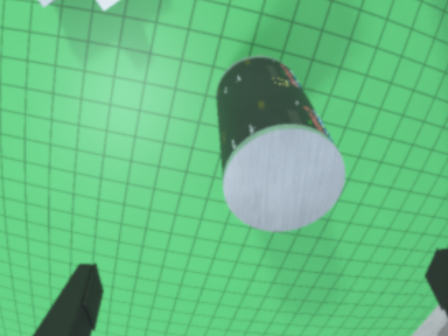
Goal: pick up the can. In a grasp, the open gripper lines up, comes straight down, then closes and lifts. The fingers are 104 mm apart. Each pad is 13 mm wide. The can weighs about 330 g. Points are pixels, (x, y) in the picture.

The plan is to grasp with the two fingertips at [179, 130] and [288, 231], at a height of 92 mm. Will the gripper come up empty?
Yes
